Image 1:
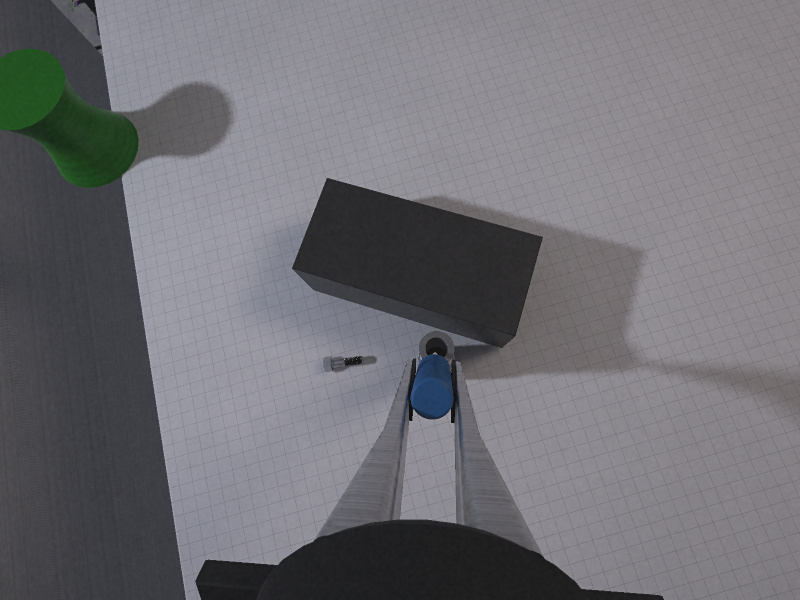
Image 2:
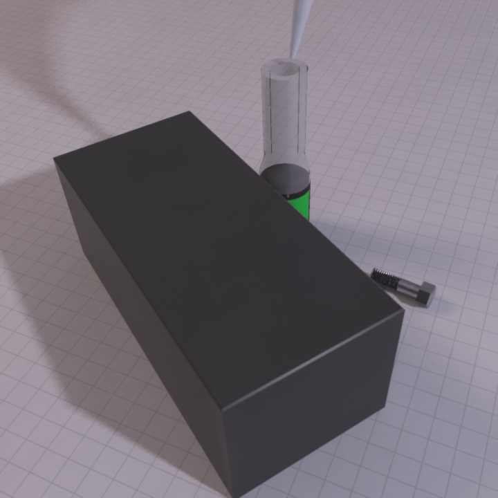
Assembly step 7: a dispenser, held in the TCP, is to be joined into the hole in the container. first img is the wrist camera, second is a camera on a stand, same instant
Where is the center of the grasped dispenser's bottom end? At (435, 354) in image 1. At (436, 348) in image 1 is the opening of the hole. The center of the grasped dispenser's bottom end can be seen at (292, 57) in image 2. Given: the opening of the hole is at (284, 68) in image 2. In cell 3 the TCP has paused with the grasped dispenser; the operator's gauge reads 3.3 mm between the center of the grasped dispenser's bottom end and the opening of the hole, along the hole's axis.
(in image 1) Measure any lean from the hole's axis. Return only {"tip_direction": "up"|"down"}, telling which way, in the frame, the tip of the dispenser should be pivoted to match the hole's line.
{"tip_direction": "down"}
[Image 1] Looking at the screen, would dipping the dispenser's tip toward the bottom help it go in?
Yes
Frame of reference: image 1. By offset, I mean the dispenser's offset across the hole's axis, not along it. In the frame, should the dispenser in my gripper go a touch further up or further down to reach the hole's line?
up
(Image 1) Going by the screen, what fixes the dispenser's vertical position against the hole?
Bring it higher
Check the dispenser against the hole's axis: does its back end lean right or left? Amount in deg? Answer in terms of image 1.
Left, 1.3 degrees
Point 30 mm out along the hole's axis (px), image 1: (437, 340)
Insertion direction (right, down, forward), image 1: [0.06, 0.22, 0.97]
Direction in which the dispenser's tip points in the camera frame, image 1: [0.08, -0.06, 0.99]
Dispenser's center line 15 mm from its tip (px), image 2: (299, 18)
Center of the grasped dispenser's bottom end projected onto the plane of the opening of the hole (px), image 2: (292, 65)
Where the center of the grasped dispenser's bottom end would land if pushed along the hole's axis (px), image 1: (435, 355)
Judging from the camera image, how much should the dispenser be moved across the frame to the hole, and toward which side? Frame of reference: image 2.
3 mm toward the left
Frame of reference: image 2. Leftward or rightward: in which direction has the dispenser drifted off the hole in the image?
Rightward
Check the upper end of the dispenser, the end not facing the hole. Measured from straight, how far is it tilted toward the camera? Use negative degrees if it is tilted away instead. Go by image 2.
-12.2°
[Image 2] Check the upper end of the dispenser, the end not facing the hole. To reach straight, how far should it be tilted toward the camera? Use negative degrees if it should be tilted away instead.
12.2°
